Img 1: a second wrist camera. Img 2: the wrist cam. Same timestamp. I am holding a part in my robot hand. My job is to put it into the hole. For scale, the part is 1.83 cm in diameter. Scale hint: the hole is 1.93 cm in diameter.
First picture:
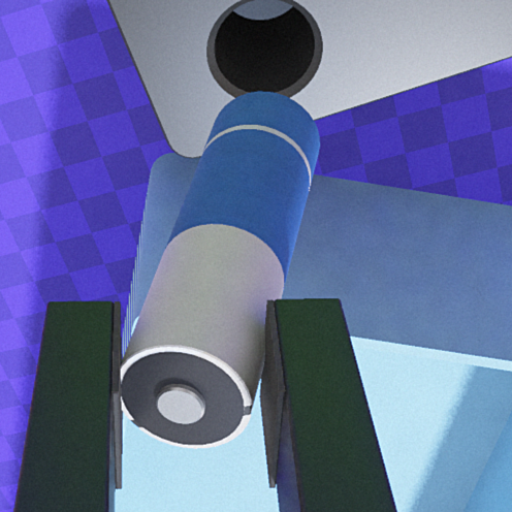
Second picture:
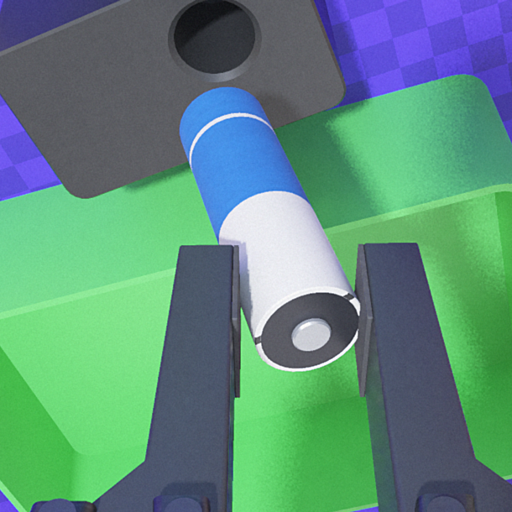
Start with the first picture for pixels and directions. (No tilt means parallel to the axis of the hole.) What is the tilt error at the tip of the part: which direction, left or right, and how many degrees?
Right, 11°
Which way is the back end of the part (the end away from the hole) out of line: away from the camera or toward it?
Away from the camera
